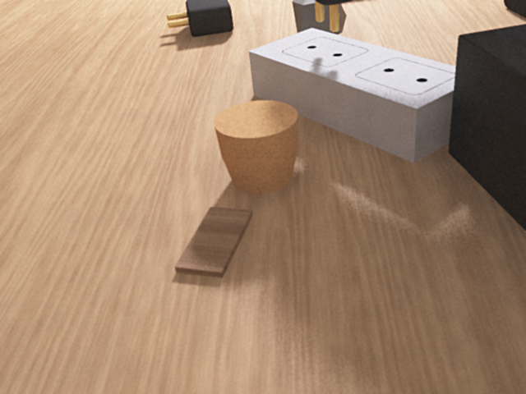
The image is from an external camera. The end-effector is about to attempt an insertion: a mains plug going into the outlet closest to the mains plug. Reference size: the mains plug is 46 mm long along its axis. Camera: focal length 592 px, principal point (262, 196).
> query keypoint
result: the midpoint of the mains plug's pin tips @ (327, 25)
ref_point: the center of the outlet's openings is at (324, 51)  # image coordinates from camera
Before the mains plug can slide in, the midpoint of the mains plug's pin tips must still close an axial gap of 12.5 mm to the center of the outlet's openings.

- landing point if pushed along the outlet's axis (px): (328, 49)
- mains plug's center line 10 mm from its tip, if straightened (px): (326, 5)
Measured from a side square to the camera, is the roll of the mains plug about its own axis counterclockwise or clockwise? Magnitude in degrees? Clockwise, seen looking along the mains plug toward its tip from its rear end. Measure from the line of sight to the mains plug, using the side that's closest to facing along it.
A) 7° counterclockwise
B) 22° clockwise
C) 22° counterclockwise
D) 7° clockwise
C
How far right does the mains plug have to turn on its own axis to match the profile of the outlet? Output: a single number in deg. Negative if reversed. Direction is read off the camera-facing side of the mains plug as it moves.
21
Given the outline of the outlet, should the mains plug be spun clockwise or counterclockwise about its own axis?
counterclockwise
